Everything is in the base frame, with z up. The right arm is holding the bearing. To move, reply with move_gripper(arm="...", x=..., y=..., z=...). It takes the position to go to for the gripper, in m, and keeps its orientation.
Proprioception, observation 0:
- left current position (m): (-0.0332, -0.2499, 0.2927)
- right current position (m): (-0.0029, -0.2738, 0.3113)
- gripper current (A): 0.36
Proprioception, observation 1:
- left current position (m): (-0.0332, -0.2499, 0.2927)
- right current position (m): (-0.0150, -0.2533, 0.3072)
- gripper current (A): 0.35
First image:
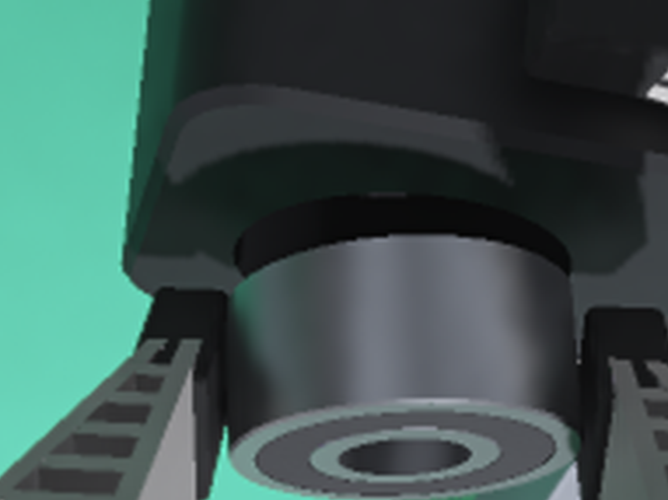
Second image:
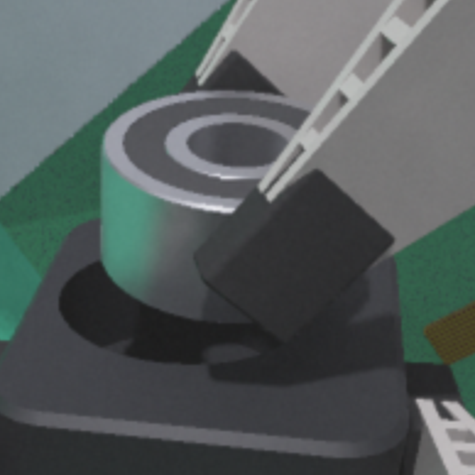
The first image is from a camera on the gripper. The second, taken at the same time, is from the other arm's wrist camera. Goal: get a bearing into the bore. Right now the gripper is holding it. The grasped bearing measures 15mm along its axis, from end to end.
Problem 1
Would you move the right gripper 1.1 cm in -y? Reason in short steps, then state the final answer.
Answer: Now at (-0.0150, -0.2533, 0.3072)
Move by (0.0000, -0.0110, 0.0000)
x: -0.0150 + 0.0000 = -0.0150
y: -0.2533 - 0.0110 = -0.2643
z: 0.3072 + 0.0000 = 0.3072
Final answer: move_gripper(arm="right", x=-0.0150, y=-0.2643, z=0.3072)
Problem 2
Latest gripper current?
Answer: 0.35 A
